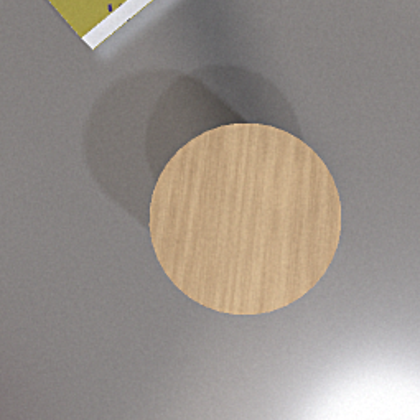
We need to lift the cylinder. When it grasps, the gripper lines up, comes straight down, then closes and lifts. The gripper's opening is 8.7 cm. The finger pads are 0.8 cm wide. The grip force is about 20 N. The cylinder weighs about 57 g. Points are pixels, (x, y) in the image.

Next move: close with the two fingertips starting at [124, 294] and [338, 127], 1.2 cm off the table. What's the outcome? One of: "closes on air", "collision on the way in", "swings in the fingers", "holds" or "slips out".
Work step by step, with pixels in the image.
Way in: clear.
The fingers overlap it by 3.9 cm from their tips.
Width at the pads: 4.7 cm
Once gripped, the pads press on it about 10° from head-on.
Weight: about 57 g
Center of mass: [253, 222], 0.9 cm horizontally from the middle of where it's gripped
The pads can hold that.
Answer: holds
